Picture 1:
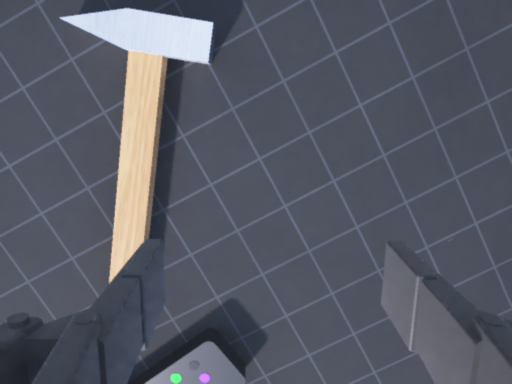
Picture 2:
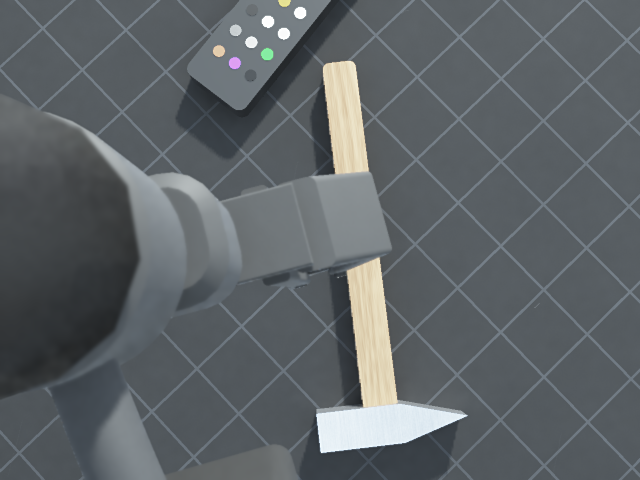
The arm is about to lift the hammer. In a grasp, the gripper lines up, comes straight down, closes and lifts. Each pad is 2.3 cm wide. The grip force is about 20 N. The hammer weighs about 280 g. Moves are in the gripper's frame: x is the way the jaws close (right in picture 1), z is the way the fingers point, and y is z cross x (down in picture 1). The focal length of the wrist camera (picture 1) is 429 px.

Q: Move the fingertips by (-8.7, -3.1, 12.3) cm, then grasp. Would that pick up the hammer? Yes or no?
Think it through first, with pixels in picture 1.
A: Open fingertips: (61, 143) and (191, 144)
Their height above the table: 0.8 cm
Way in: clear.
The fingers overlap it by 0.8 cm from their tips.
Width at the pads: 2.5 cm
Once gripped, the pads press on it head-on.
Weight: about 280 g
Center of mass: (151, 62), 5.0 cm horizontally from the middle of where it's gripped
The pads can hold that.
Answer: Yes

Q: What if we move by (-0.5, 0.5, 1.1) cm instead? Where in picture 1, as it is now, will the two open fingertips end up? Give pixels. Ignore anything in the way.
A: (157, 273) and (360, 274)

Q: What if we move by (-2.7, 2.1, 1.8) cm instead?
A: (110, 299) and (303, 300)

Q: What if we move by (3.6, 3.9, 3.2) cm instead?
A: (258, 322) and (432, 323)

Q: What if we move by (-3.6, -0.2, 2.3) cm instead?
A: (88, 244) and (282, 245)

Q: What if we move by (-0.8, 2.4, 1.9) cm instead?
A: (156, 306) and (346, 306)

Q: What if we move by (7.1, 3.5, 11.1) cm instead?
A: (310, 251) and (435, 252)

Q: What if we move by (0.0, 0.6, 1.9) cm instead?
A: (173, 265) and (368, 266)
